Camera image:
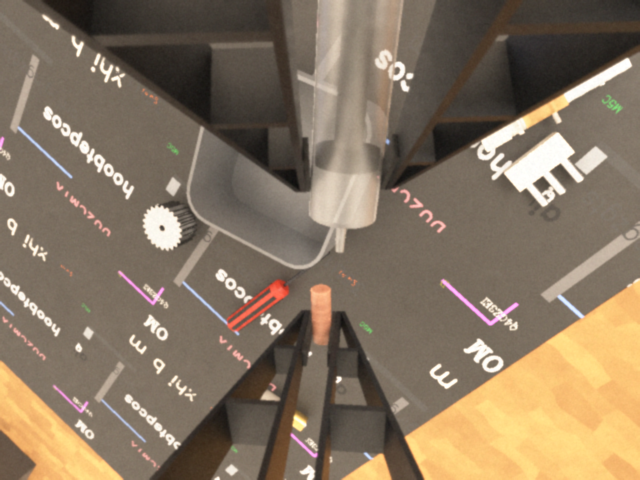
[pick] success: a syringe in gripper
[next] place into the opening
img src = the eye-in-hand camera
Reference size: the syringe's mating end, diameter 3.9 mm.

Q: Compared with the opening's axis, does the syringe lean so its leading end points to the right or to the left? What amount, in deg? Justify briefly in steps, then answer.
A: Leading end at (339, 250)
50 mm back along its center line: (351, 109)
If it were straight, that would be at (337, 108)
The difference has a component of 12.9 px to the right
At about 3.15 px/mm, that's 12.9 / 3.15 = 4.1 mm
Its rear end leans asin(4.1 / 50) = 5° that way, so its leading end points to the left
Answer: 5° left
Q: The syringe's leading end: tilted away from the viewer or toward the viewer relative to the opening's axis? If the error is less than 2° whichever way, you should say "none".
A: away
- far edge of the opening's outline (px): (320, 286)
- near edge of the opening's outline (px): (320, 291)
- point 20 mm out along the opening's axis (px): (319, 241)
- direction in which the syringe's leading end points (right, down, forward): [-0.06, 0.88, 0.47]
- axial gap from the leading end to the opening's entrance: 15.8 mm
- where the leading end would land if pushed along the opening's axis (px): (339, 287)
